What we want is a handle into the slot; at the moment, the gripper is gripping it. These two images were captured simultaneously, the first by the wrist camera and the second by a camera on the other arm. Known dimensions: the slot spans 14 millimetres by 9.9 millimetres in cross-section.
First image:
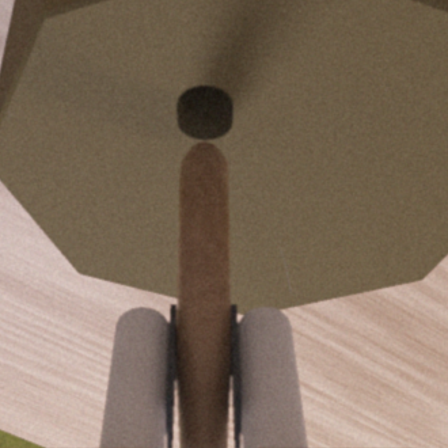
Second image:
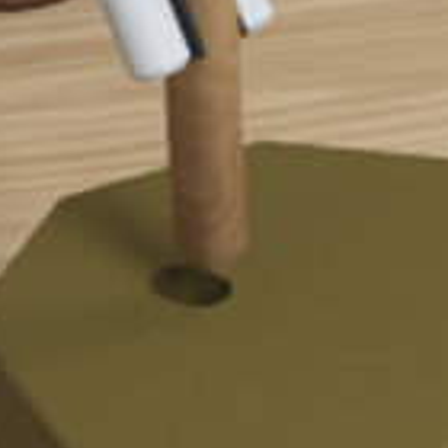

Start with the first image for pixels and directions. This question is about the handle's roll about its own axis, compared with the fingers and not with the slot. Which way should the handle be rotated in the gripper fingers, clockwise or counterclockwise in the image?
Counterclockwise

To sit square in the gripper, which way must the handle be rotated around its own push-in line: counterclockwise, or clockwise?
It must be rotated counterclockwise, by 4.3 degrees.

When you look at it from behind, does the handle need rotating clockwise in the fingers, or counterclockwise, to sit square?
counterclockwise

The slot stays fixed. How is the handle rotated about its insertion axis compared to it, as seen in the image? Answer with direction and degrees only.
clockwise 4.3 degrees

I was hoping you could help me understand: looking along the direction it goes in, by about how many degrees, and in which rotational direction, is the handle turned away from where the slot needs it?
4.3° clockwise

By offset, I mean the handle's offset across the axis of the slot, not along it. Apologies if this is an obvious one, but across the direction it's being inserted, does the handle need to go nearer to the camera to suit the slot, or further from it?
nearer

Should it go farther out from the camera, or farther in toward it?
Farther in toward the camera, 4.5 mm.

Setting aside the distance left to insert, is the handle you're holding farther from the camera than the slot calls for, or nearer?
Farther
